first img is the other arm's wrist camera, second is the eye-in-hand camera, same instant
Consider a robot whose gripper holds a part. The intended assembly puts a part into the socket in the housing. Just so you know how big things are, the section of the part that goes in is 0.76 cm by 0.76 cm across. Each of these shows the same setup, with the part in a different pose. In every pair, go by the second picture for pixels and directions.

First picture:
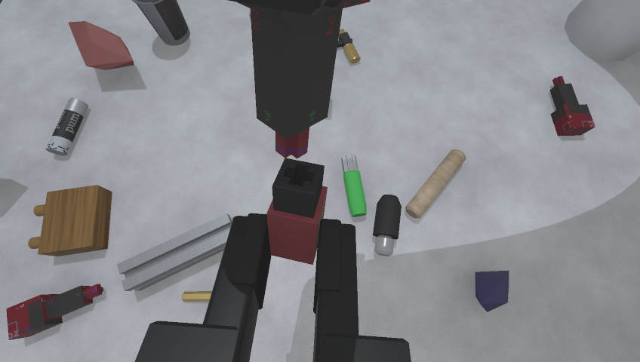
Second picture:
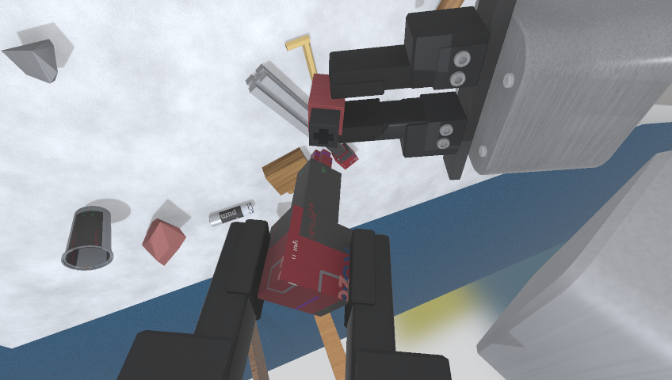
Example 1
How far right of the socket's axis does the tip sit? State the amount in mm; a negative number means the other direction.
0.2
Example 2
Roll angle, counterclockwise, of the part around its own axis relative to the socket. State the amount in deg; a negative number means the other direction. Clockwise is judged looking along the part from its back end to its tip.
-31
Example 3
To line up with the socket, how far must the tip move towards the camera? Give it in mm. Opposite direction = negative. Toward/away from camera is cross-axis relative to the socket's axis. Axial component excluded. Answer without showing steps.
2.2
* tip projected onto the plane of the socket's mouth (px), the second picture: (323, 141)

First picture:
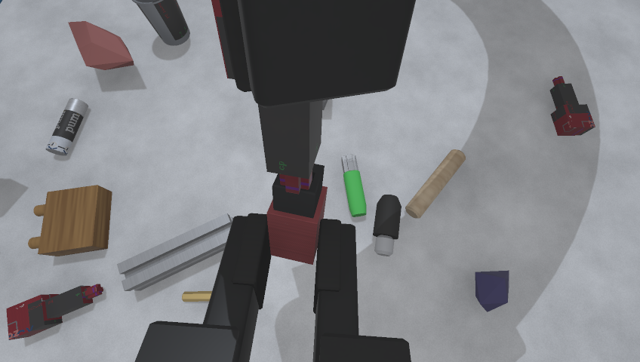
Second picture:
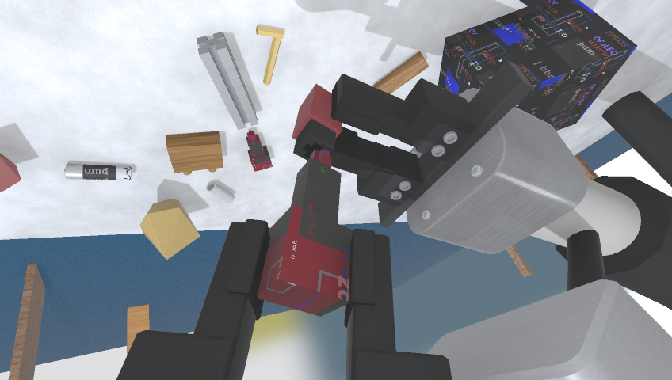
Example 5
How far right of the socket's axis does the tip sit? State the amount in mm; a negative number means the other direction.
3.3
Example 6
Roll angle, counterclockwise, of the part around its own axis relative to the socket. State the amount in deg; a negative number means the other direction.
0
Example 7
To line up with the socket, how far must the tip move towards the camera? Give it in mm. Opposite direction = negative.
1.4
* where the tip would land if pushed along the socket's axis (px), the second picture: (321, 155)

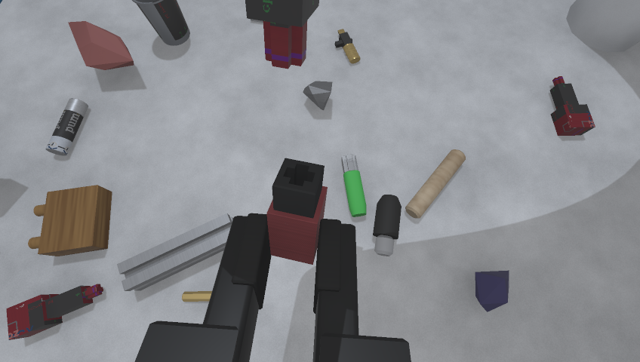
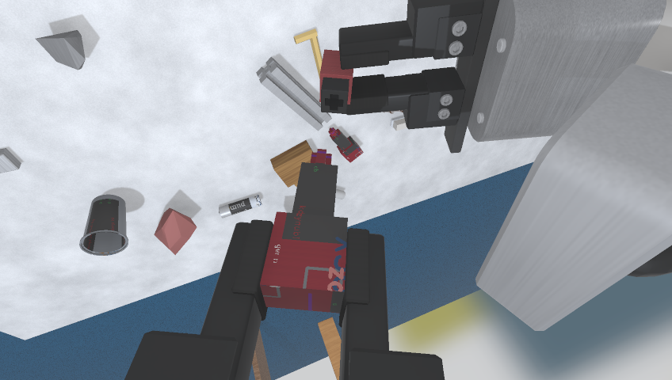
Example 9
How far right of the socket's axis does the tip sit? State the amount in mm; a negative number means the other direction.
-2.3
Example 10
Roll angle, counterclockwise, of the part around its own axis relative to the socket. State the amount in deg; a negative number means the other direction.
-1
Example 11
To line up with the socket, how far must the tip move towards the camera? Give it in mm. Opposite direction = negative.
4.4
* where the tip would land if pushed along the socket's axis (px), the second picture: (327, 110)

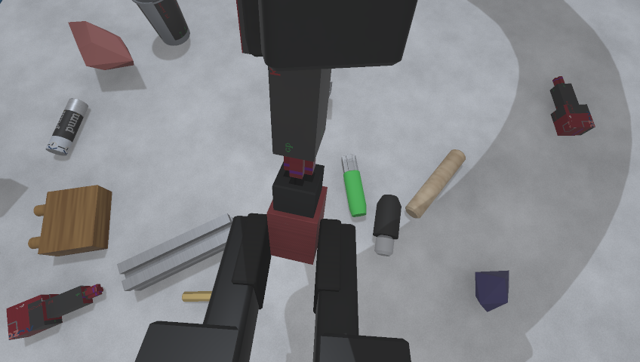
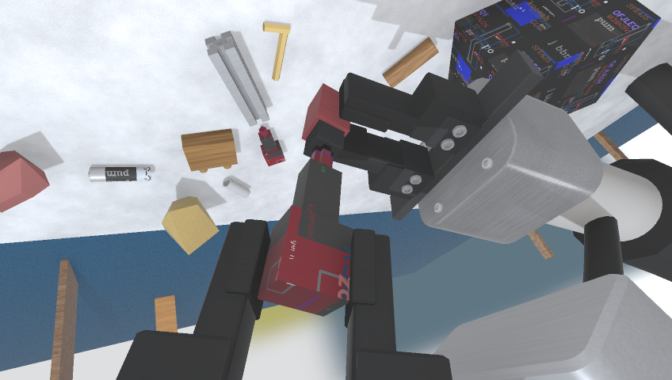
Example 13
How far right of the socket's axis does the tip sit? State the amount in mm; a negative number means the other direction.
0.0
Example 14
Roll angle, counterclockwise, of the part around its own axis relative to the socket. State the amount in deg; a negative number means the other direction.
0
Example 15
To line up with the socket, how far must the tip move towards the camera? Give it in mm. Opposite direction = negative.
0.0
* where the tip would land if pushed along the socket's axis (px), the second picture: (323, 152)

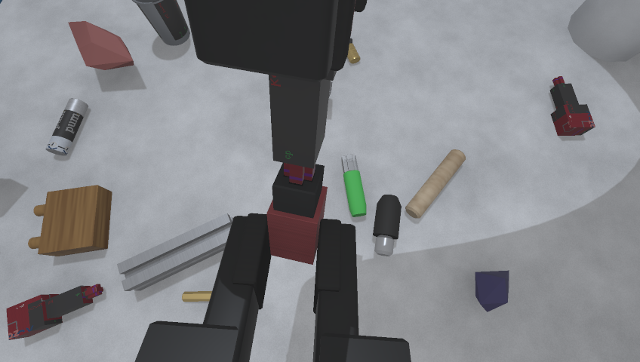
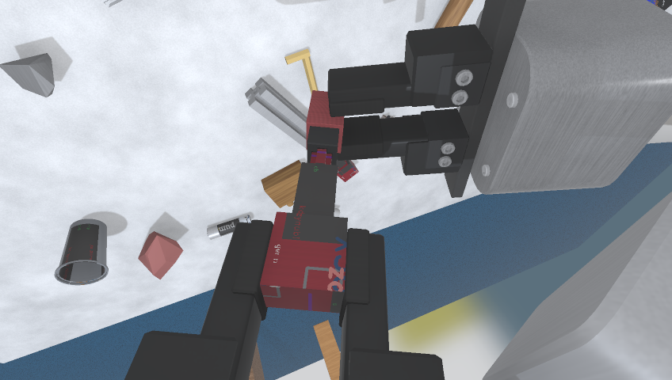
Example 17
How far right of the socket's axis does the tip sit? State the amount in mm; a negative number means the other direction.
0.0
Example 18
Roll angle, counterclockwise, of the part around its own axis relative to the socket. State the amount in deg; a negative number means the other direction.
0
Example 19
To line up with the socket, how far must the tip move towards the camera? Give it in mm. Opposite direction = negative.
0.0
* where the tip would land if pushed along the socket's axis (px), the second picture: (321, 155)
